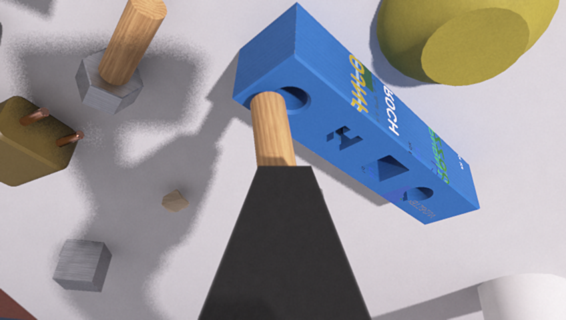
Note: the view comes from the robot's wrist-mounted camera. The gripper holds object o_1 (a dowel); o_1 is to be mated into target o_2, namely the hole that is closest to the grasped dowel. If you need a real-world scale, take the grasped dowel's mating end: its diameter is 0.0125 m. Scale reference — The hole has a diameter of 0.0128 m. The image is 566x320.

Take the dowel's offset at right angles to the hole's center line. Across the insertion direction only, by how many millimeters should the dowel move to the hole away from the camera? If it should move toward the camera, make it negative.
+1.1 mm

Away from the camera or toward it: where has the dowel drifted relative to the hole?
Toward it

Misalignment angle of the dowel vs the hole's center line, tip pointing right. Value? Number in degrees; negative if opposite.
-10

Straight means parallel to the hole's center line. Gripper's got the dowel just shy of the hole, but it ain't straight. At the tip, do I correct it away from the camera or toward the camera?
Toward

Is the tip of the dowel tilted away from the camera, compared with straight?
Yes

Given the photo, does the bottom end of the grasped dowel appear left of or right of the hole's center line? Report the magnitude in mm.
Left, 8.1 mm

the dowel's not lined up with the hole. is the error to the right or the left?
to the left
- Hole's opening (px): [290, 101]
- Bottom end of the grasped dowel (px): [267, 104]
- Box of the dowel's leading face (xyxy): [250, 91, 284, 116]
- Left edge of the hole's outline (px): [273, 99]
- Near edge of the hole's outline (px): [291, 88]
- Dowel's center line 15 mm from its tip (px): [272, 135]
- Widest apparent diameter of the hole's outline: 35 px
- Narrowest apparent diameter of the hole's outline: 23 px
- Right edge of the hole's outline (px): [307, 102]
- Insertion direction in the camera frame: [0.05, -0.83, 0.56]
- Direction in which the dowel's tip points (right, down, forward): [-0.13, -0.78, 0.61]
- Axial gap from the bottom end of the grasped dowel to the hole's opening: 3.5 mm
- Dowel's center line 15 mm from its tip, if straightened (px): [264, 138]
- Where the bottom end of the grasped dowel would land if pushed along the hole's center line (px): [268, 97]
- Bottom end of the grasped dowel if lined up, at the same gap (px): [290, 108]
